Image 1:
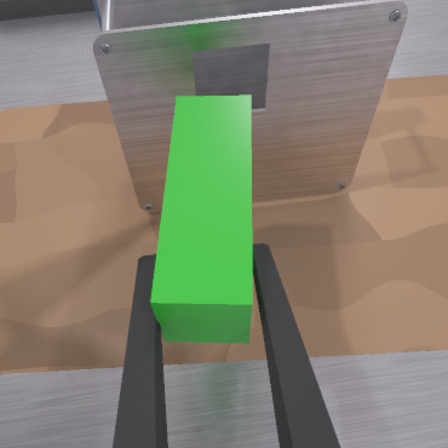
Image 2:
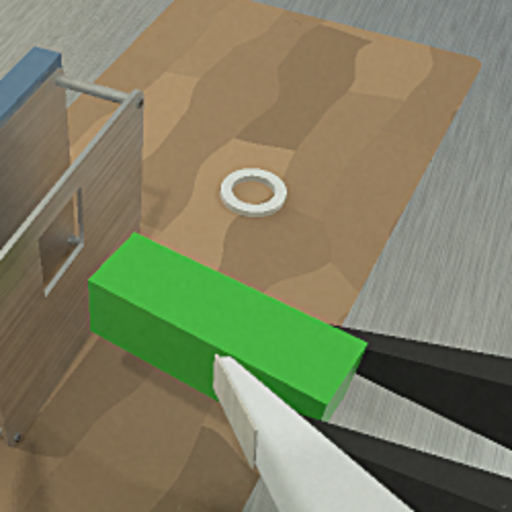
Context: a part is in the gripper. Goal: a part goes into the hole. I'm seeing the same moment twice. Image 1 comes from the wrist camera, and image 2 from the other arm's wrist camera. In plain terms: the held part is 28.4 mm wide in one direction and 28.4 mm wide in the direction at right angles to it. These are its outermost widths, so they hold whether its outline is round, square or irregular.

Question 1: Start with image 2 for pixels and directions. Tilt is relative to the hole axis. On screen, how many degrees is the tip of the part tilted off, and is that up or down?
6°, up

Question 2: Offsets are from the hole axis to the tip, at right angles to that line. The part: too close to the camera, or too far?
Too close

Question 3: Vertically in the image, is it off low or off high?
Low

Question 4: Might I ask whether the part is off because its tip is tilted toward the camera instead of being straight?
No

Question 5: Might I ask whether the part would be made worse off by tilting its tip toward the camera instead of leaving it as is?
No
